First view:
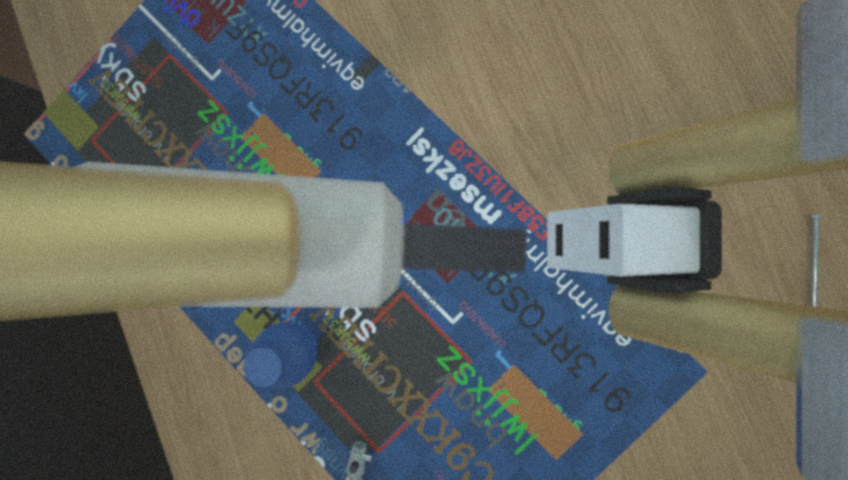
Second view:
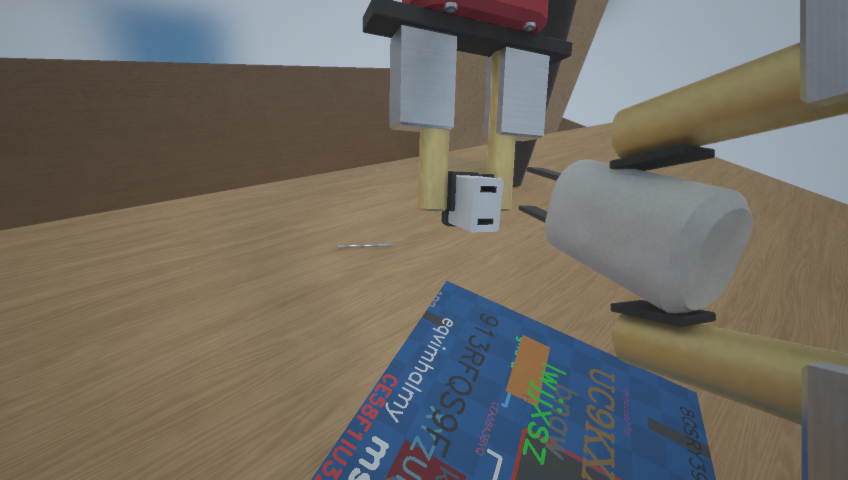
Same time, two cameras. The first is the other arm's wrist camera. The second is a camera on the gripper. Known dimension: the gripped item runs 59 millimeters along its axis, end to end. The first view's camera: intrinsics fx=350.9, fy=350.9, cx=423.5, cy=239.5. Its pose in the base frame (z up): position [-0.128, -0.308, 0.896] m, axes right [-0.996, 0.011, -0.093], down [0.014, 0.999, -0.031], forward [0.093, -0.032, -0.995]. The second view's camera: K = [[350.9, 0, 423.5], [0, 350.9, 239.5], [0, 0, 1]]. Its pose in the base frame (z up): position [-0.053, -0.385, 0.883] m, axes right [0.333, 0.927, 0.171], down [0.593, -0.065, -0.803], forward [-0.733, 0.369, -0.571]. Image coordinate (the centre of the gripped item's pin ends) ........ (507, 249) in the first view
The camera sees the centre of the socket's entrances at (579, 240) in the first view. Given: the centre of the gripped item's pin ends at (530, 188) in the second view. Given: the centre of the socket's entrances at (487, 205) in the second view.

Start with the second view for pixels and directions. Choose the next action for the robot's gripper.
Tilt the gripped item's tail end 8 degrees toward the top of the picture, pivoting on its tip. Move the gripped item 8.8 mm toward the bottom of the picture. Then slide it straight in.
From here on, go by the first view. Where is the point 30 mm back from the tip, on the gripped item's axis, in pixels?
(319, 241)
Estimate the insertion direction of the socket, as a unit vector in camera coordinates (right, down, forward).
[0.95, 0.00, 0.31]
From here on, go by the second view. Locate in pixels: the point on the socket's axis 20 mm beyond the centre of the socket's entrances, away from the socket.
(518, 213)
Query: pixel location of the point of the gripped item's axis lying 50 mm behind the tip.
(673, 244)
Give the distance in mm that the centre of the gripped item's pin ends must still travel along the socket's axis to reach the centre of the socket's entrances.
22.6 mm
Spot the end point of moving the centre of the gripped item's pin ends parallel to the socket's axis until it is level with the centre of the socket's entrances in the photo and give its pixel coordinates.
(492, 183)
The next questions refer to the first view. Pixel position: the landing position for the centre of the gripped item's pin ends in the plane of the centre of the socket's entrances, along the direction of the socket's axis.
(614, 248)
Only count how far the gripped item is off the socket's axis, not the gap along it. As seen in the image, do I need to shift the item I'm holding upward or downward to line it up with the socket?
upward
